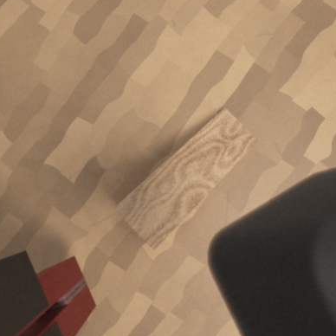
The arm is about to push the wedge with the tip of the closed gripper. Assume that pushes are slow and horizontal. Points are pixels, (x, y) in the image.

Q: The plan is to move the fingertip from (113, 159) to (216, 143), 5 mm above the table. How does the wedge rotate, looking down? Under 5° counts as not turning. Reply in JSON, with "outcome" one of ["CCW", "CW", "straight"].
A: {"outcome": "CW"}
